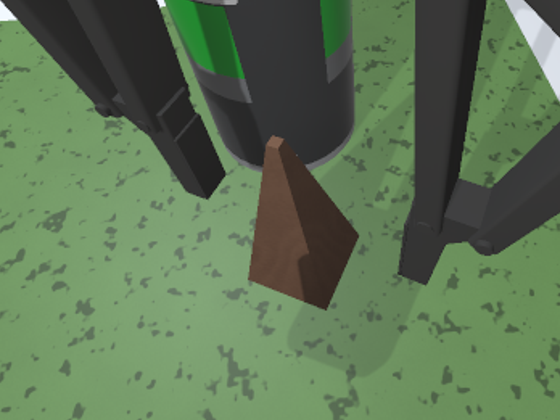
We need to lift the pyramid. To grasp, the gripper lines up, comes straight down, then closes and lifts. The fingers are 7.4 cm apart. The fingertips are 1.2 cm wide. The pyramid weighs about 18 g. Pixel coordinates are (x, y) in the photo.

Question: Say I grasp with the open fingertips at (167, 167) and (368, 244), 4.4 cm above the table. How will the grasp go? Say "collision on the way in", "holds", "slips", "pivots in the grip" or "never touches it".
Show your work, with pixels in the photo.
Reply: Way in: clear.
The fingers overlap it by 3.0 cm from their tips.
Width at the pads: 1.5 cm
Once gripped, the pads press on it about 10° from head-on.
Weight: about 18 g
Center of mass: (299, 233), 0.3 cm horizontally from the middle of where it's gripped
The pads can hold that.
Answer: holds
